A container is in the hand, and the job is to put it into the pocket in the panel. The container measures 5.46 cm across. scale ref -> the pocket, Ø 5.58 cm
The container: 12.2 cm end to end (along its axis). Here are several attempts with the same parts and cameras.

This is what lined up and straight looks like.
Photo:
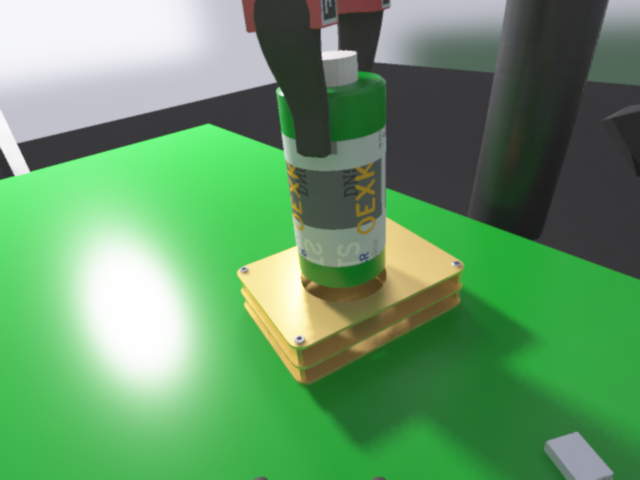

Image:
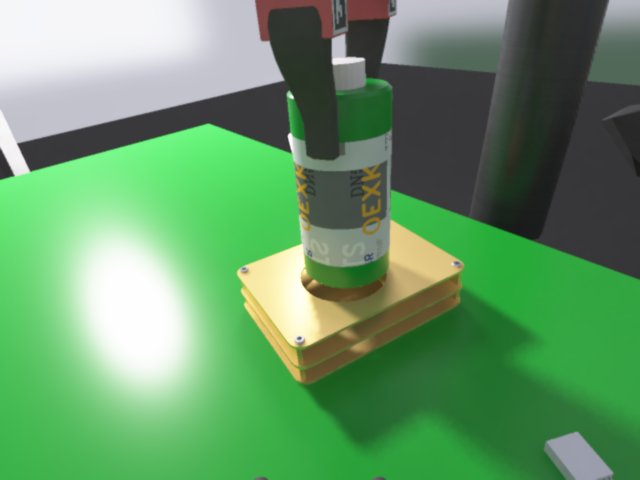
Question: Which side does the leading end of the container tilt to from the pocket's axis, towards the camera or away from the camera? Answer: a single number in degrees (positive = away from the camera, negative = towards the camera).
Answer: -2

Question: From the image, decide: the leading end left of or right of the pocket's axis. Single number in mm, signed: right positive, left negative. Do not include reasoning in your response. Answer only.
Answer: 3
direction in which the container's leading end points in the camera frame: [0.07, 0.87, 0.49]

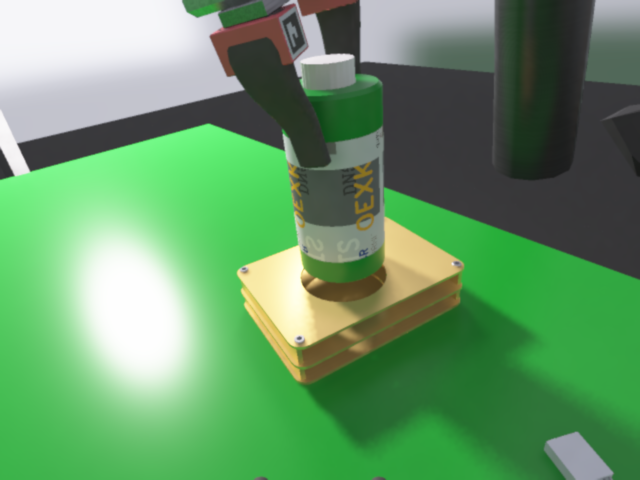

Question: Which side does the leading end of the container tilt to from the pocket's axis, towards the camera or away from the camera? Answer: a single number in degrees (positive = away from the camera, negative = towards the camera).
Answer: 0

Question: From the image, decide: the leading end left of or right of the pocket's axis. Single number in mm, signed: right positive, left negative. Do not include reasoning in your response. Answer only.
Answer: 1
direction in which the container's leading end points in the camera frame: [0.09, 0.85, 0.52]

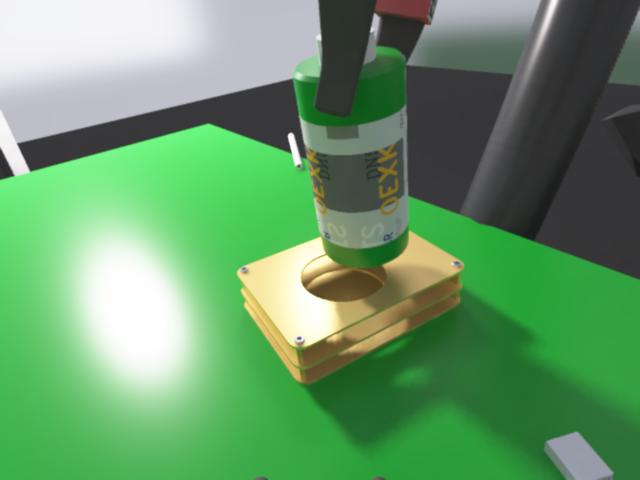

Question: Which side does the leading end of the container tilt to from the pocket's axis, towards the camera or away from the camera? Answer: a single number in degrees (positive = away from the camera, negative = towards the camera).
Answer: 5

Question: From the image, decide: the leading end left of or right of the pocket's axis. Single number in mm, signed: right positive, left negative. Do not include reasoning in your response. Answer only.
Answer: 15
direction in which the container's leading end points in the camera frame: [0.14, 0.80, 0.59]

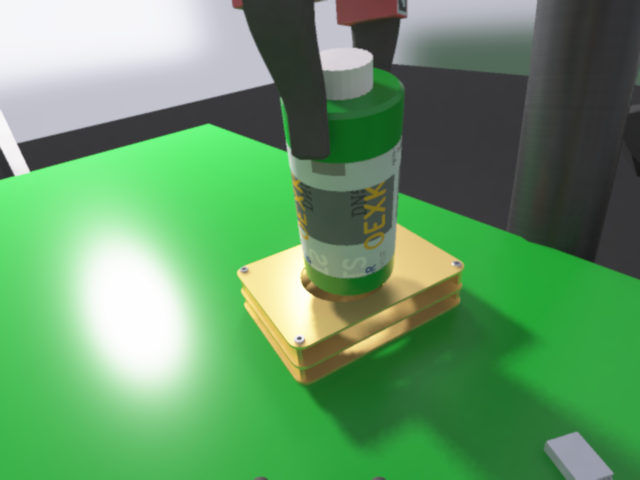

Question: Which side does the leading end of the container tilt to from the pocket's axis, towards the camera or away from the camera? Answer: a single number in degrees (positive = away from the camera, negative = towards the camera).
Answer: 11

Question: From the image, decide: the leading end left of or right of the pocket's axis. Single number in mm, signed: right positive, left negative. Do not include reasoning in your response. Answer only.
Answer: 4
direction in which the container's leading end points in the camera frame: [0.08, 0.74, 0.67]

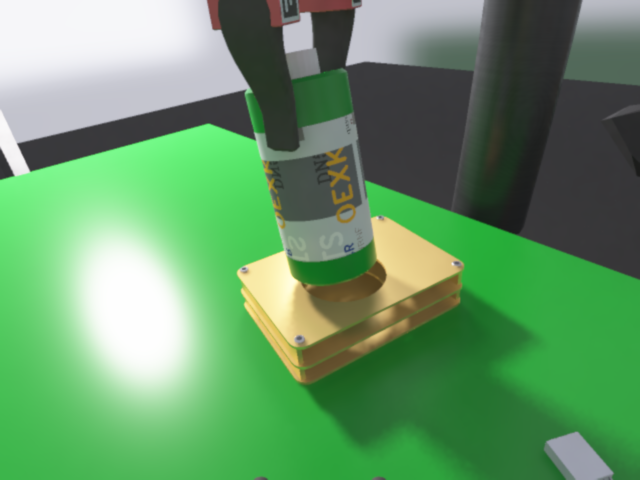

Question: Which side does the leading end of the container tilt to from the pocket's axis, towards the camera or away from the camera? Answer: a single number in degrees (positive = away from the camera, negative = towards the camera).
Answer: -9

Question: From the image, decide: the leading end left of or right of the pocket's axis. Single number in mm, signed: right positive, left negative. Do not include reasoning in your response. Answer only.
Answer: -5
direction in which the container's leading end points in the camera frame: [0.20, 0.91, 0.37]

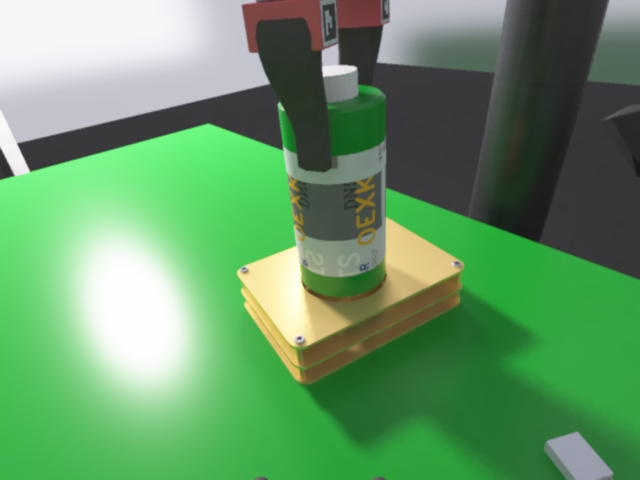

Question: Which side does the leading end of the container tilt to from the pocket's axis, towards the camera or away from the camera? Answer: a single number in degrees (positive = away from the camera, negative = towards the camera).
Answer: 0

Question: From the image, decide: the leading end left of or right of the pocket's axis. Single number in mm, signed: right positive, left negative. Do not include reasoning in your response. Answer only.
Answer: 0
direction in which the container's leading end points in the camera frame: [0.08, 0.85, 0.52]

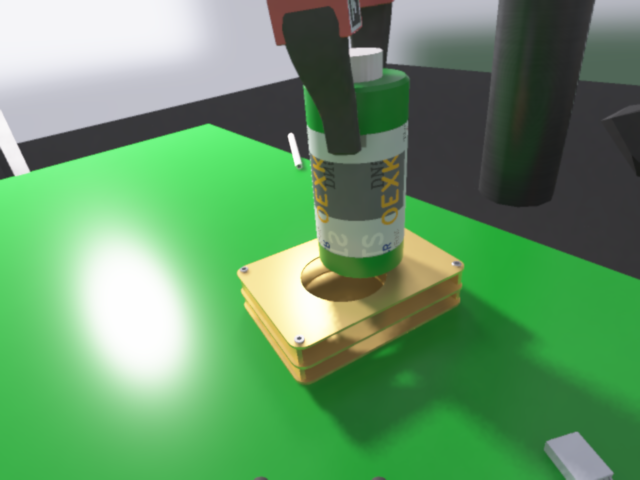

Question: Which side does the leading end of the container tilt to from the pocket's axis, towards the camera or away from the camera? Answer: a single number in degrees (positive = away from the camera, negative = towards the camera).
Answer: 0

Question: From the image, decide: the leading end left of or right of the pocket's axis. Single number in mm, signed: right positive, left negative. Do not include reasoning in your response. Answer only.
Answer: 12
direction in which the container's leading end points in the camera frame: [0.08, 0.85, 0.52]
